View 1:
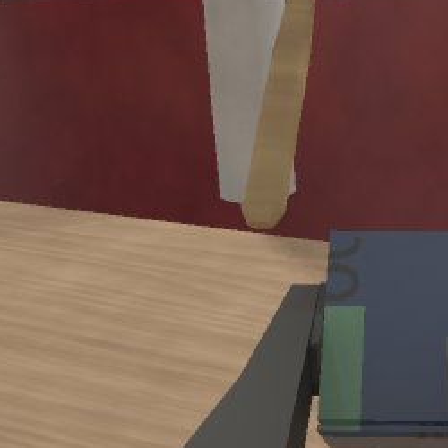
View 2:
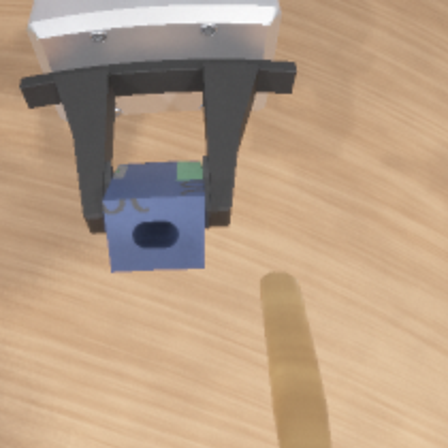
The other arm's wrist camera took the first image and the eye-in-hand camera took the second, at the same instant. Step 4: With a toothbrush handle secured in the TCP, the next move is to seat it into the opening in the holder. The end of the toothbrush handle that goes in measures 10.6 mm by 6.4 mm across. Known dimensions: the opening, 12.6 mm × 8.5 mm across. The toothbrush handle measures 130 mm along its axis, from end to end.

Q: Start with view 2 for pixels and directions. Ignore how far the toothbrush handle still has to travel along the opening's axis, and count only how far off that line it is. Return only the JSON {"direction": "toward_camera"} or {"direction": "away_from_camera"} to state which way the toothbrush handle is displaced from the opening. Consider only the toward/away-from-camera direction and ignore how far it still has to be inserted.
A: {"direction": "away_from_camera"}

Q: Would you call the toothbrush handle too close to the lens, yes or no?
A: No

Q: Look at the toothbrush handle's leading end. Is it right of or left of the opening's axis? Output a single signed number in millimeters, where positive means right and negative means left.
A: 31

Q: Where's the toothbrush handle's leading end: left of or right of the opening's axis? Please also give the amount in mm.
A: Right, 31 mm

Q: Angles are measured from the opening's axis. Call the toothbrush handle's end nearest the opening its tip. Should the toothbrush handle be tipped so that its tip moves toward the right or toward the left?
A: Its tip should move toward the left.

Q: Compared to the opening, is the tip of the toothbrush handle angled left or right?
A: Right.
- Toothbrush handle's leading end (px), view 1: (260, 225)
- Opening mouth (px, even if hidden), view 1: (395, 251)
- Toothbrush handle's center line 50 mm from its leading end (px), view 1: (290, 59)
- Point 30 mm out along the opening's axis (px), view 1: (396, 135)
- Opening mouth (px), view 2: (155, 235)
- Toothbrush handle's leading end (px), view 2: (277, 277)
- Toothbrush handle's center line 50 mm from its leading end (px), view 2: (298, 401)
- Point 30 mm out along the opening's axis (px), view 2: (149, 286)
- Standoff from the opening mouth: 10 mm
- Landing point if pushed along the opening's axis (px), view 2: (272, 261)
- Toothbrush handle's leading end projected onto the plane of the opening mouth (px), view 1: (255, 264)
